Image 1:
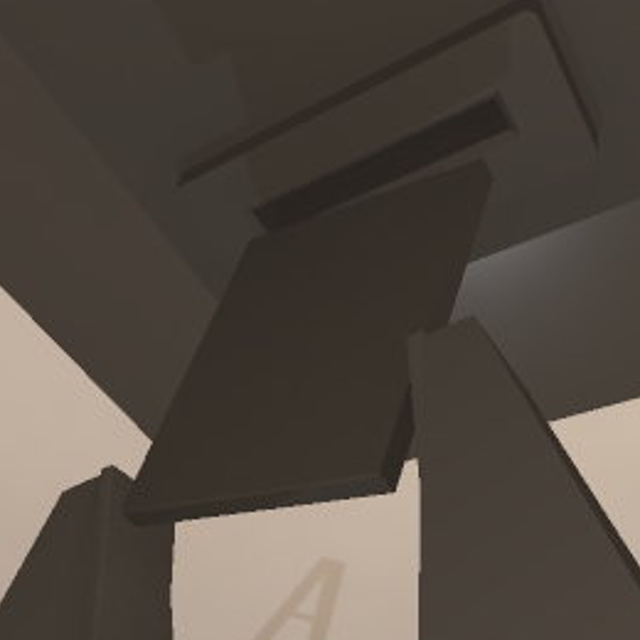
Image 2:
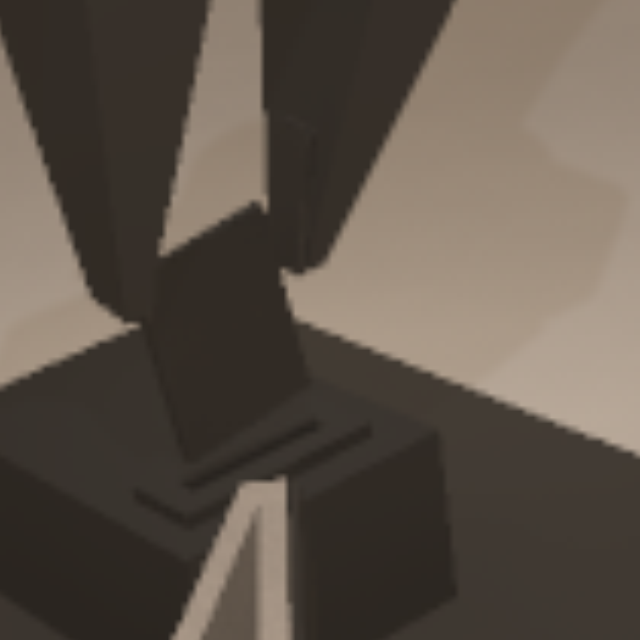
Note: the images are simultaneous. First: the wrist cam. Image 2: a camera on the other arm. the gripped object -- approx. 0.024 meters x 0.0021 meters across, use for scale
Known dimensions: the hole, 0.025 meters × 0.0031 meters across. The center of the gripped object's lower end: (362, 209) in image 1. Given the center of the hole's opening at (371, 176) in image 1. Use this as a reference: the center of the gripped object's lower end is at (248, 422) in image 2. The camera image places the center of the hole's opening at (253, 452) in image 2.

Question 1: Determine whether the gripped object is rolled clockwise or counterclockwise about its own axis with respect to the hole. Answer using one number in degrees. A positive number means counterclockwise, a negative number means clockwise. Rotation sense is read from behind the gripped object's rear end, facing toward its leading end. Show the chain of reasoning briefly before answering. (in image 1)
Across its leading end, its midline runs from (356, 200) to (368, 219)
Matched to the hole, that would run from (356, 200) to (368, 219)
So it's rolled about 0°
So: 0
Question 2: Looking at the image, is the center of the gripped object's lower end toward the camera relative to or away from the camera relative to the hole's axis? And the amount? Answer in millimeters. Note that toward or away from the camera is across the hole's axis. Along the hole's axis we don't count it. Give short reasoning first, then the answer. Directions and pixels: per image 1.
Image 1: leading end at (362, 209), hole at (371, 176)
Image 2: leading end at (248, 422), hole at (253, 452)
Let g be the gap along the axis, d the offset away from image 1's camera, and s the offset to the right in image 1
s ≈ -0.1 mm
In image 1 it looks 2.8 mm out along the axis: 0.56 g + 0.83 d = 2.8
In image 2 it looks 4.6 mm out along the axis: 0.88 g - 0.46 d - 0.06 s = 4.6
Solving: g = 5.2 mm, d = -0.1 mm
So: Toward, 0.1 mm
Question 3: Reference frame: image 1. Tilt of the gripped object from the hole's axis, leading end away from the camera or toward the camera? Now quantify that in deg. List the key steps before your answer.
If it were straight, the gripped object would be seen about 36° from end-on
It's seen about 42° from end-on
Its rear end leans 42 - 36 = 6° away from the camera, so its leading end points toward the camera
So: Toward, 6 degrees
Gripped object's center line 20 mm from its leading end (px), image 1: (293, 380)
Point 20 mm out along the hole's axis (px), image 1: (335, 326)
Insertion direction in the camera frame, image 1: [0.20, -0.79, 0.58]
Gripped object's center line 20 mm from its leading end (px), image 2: (215, 310)
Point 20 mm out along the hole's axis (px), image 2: (235, 333)
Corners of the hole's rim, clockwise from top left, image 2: (181, 481), (309, 418), (322, 424), (194, 488)
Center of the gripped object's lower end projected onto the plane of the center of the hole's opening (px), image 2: (252, 452)
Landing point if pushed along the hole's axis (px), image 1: (371, 175)
